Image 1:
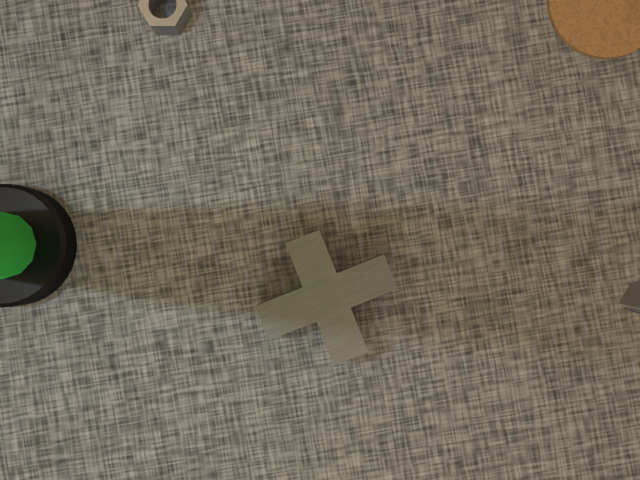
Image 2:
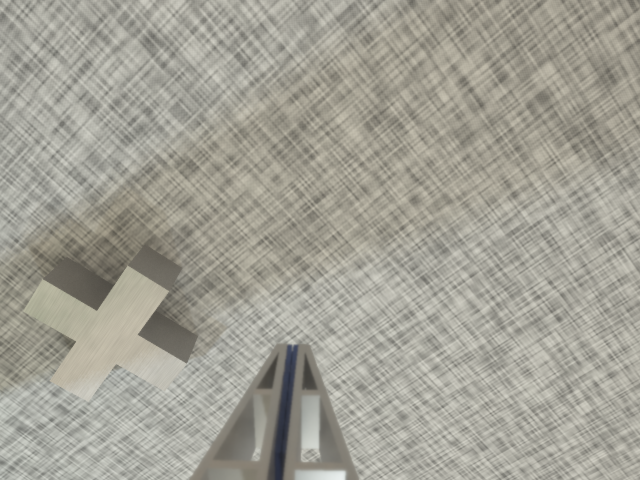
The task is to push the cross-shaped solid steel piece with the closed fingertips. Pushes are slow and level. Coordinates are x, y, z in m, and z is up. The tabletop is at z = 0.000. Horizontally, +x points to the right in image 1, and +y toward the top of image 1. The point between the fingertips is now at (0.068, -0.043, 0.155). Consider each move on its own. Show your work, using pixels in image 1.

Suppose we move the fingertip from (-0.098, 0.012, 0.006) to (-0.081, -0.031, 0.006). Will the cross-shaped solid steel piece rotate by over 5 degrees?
Center of mass: (326, 296)
Path: (293, 209) to (317, 267)
Looking along the push, its line passes 0.001 m left of the center of mass.
That leaves almost no lever to turn it.
Answer: No

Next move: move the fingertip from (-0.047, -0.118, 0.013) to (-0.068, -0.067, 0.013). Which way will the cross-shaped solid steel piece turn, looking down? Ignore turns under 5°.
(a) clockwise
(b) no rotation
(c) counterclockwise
Center of mass: (326, 296)
Path: (363, 387) to (335, 317)
The line of the push goes through the center of mass.
That leaves almost no lever to turn it.
Answer: b

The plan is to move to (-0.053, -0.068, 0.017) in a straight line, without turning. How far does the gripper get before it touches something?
Path of the gripper's tip: (633, 298) to (355, 318)
Height above the table: 0.155 m to 0.017 m
After 0.175 m, a finger hits the cross-shaped solid steel piece at (355, 321).
Answer: About 0.175 m

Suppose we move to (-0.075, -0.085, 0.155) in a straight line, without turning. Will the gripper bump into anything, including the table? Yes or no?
Path of the gripper's tip: (633, 298) to (328, 387)
Height above the table: 0.155 m to 0.155 m
Nothing is in the way.
Answer: No
